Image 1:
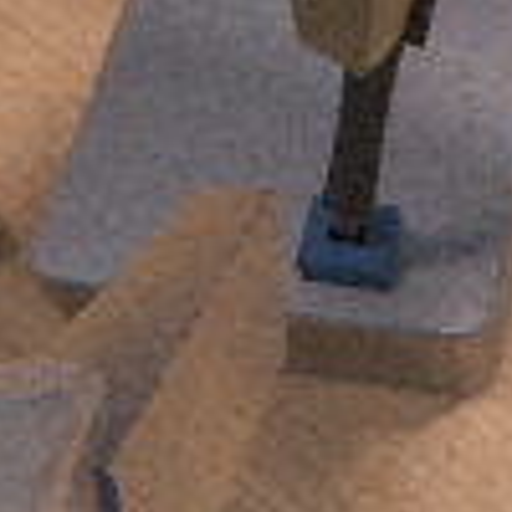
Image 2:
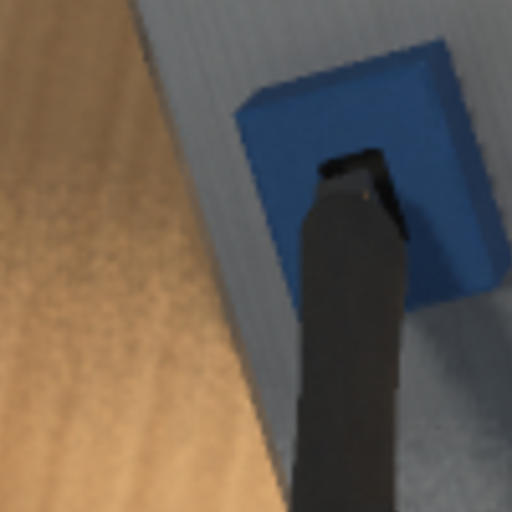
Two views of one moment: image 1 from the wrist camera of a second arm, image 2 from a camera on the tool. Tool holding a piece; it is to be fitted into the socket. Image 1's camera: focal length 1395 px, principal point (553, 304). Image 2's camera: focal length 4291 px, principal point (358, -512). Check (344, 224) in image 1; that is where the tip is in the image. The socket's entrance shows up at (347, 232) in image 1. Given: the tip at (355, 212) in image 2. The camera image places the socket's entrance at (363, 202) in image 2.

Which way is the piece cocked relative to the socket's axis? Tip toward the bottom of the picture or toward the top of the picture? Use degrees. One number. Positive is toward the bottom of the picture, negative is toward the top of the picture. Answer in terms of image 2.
-10
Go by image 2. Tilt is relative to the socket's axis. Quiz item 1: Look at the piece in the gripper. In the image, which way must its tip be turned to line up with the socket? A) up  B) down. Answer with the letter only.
B
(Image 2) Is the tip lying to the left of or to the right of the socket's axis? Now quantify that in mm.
0 mm
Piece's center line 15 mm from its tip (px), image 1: (356, 156)
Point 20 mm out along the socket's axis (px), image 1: (323, 148)
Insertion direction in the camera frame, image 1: [0.01, 0.46, 0.89]
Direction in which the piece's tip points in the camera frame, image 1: [-0.22, 0.51, 0.83]
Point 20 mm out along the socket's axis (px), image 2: (283, 311)
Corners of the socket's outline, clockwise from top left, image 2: (317, 164), (380, 146), (409, 241), (346, 258)
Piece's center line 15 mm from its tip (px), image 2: (349, 348)
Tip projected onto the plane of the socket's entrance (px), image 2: (362, 203)
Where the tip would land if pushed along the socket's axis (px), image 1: (346, 232)
